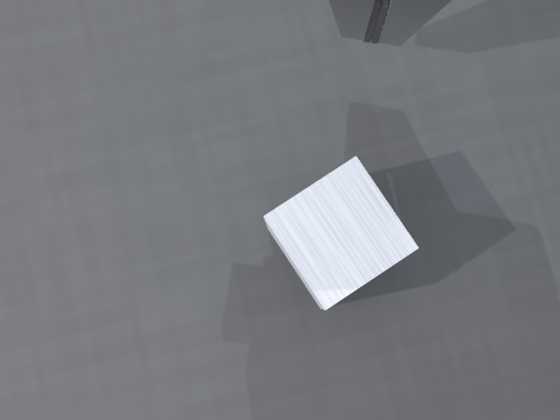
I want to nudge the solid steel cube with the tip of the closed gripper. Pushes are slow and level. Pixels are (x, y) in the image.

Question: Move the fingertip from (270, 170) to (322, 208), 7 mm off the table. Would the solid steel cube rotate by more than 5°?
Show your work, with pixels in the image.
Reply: In the image, it goes mostly right.
The center of mass is at (336, 238).
The push's line passes above the center of mass.
Pushing right, above the center of mass, turns it clockwise.
Answer: Yes.
